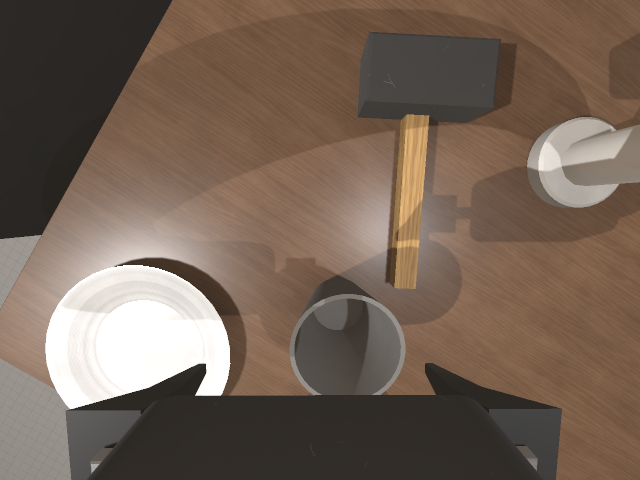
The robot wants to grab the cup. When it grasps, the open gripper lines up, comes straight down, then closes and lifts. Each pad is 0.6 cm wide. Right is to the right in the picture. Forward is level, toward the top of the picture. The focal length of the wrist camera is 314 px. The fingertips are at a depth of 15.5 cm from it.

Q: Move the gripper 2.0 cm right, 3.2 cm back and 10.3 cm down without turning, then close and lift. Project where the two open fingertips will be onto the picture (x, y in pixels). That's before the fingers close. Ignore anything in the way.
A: (275, 341) and (405, 341)

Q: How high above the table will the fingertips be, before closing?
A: 8.8 cm

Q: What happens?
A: It's held firmly, and lifts cleanly.
